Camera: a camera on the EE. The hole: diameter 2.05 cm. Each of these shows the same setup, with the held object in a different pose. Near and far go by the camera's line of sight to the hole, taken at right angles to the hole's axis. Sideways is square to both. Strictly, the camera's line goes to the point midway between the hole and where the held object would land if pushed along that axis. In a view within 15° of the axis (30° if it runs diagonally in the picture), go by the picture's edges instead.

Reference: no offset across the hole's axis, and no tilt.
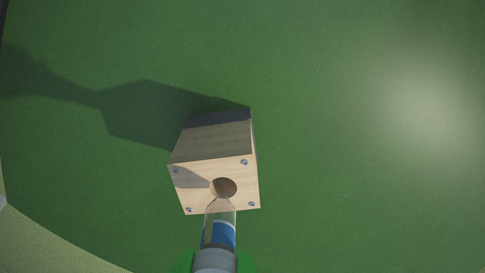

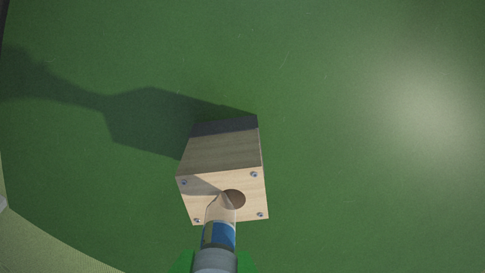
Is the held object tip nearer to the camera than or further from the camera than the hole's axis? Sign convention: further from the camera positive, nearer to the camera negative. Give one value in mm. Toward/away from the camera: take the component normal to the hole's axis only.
-5
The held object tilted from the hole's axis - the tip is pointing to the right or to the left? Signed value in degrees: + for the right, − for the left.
0
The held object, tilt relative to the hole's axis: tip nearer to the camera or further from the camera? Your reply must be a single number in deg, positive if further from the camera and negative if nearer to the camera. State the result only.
0
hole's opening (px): (231, 199)

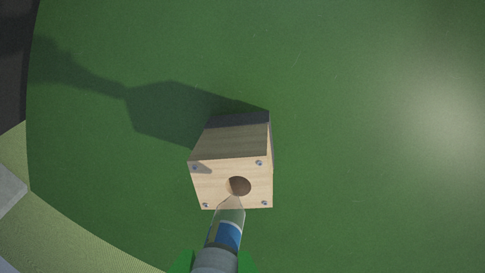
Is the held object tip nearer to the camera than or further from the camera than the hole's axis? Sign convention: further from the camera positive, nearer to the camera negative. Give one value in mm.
-6
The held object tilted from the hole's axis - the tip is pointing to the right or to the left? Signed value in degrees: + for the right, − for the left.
2
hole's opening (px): (238, 186)

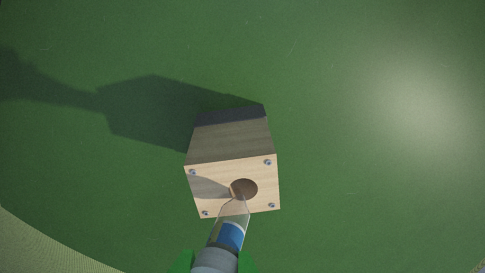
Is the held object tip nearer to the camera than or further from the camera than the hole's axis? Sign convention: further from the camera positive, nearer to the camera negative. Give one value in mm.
5
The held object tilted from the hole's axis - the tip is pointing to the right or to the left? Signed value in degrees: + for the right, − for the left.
14
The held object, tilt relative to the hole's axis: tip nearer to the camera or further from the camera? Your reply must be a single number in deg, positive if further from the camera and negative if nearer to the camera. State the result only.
2
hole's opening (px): (243, 189)

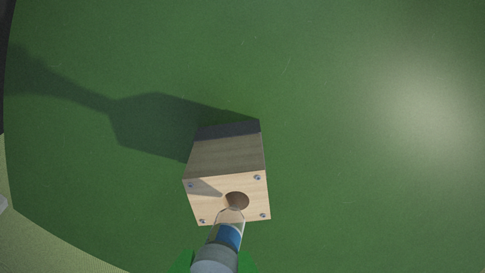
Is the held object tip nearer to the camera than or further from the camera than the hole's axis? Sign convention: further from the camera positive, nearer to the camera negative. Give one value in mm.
-3
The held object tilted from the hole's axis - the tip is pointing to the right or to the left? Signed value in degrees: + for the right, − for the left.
8
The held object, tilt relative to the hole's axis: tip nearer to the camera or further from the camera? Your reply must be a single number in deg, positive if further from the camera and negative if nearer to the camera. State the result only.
11
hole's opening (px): (236, 201)

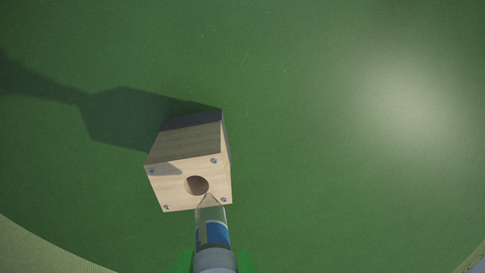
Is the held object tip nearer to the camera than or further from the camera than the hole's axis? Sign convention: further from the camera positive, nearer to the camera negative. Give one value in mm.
-8
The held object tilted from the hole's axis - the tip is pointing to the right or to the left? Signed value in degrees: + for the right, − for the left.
-5
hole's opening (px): (196, 185)

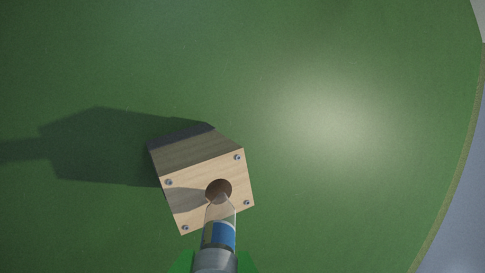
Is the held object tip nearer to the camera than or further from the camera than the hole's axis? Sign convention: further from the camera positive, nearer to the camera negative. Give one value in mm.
3
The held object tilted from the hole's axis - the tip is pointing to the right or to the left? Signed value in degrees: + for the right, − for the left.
28
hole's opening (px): (218, 191)
